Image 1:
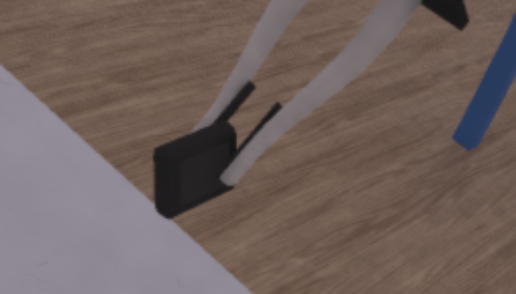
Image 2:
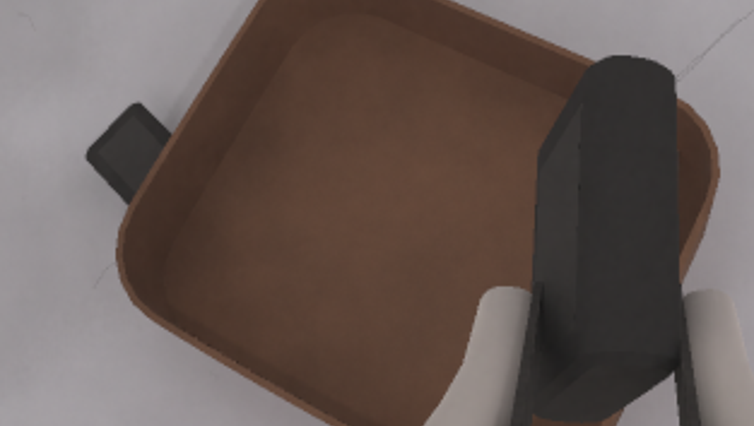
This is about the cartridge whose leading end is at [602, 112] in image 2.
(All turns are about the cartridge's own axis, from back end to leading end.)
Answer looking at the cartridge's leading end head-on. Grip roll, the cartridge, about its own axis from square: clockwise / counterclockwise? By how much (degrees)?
Counterclockwise, 17.2°

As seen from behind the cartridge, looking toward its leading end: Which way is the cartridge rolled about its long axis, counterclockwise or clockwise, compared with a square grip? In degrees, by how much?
Clockwise, 17.2°

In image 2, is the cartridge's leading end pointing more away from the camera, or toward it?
Away
